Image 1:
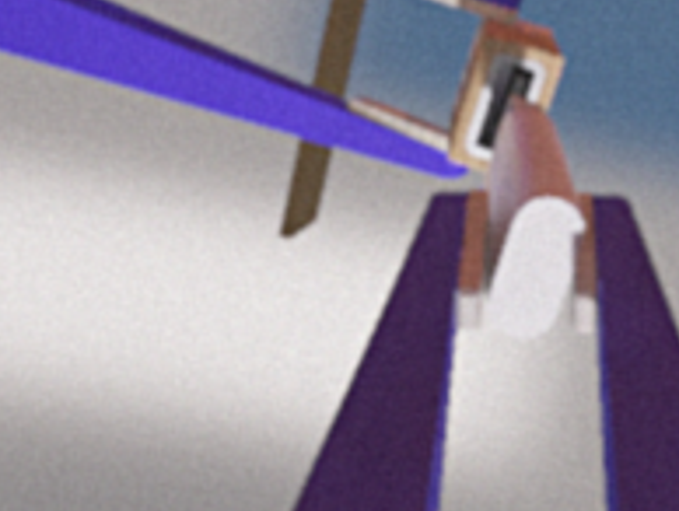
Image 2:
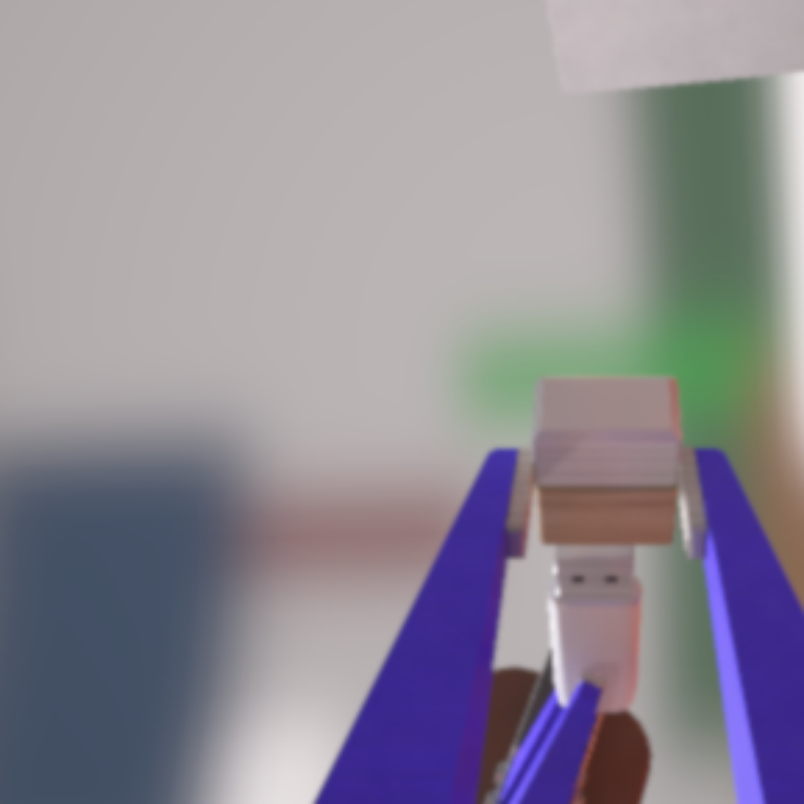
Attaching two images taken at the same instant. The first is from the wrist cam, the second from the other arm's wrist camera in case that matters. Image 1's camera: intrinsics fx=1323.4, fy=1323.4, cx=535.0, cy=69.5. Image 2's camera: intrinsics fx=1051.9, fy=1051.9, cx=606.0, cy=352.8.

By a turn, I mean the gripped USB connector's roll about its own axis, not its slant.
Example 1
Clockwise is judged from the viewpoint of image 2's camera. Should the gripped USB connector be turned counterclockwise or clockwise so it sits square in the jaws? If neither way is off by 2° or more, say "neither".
clockwise
